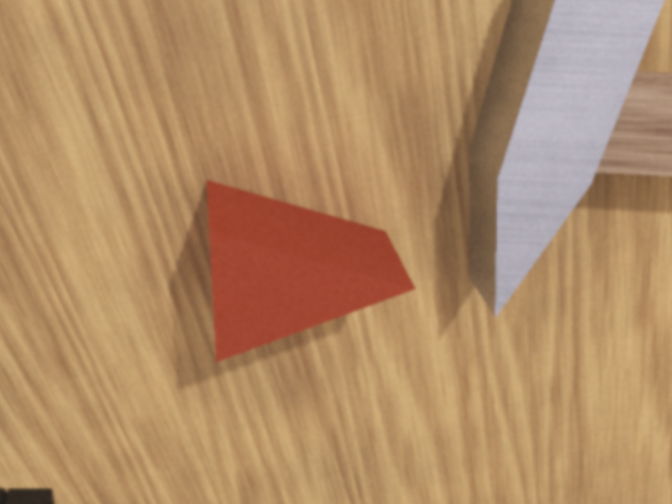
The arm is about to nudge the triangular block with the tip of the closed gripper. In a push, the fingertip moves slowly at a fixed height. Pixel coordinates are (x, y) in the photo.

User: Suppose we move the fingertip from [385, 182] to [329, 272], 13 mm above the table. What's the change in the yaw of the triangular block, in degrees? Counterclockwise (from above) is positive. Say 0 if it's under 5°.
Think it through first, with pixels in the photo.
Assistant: In the photo, it goes mostly down.
The center of mass is at [273, 265]. Projected to the push's height, it's at [271, 254].
The push's line passes right of the center of mass.
Pushing down, right of the center of mass, turns it clockwise.
Answer: -31
